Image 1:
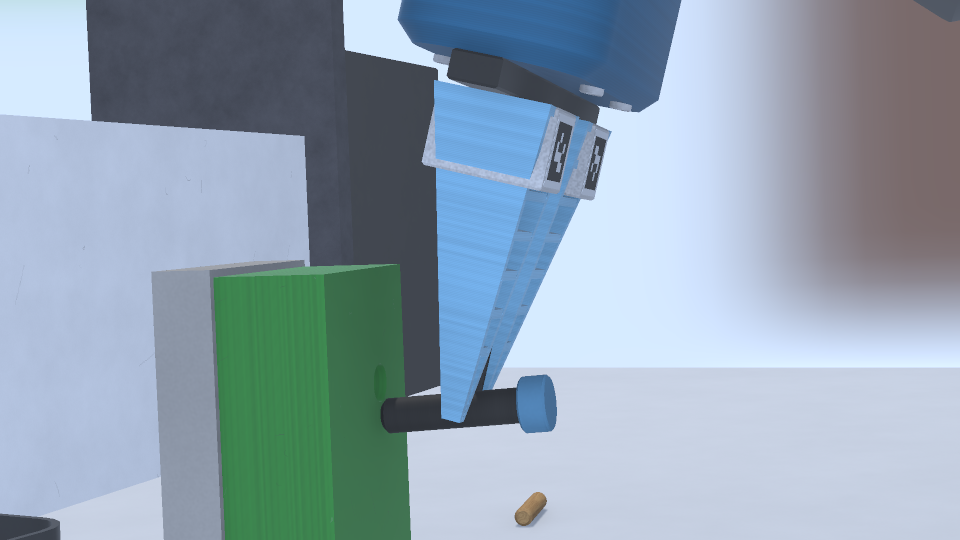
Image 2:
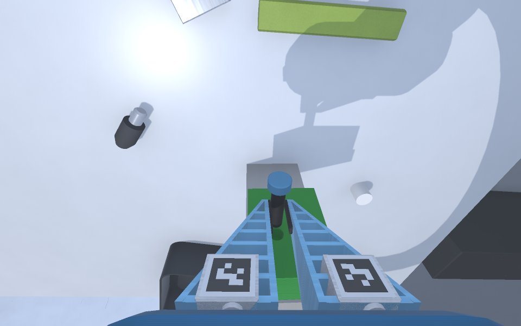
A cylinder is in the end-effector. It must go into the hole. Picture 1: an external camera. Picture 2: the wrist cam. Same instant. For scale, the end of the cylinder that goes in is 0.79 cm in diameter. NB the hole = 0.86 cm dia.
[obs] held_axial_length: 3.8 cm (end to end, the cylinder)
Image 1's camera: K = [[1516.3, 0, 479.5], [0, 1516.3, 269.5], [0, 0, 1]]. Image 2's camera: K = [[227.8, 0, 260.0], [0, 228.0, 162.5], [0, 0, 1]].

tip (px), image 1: [384, 416]
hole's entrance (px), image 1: [380, 382]
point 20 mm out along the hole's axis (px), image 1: [465, 382]
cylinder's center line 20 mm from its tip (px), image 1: [470, 409]
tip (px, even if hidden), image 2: [275, 223]
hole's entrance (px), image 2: [276, 234]
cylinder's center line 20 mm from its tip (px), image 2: [277, 202]
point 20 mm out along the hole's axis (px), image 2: [278, 211]
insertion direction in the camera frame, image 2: [-0.02, 0.80, 0.59]
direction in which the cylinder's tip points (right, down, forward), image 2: [-0.02, 0.76, 0.65]
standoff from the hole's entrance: 1 mm
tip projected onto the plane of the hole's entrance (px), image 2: [275, 223]
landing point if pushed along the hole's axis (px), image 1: [381, 416]
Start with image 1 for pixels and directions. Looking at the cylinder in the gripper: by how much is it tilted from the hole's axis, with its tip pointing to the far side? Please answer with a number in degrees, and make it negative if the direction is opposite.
0
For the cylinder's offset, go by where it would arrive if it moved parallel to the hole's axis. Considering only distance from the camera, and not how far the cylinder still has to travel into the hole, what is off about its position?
It is too far from the camera
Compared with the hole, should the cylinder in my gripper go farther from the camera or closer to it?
It should go closer to the camera.
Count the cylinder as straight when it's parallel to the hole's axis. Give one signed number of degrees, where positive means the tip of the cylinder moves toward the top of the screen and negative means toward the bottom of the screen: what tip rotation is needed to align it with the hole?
4
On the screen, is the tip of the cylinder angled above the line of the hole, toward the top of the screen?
No
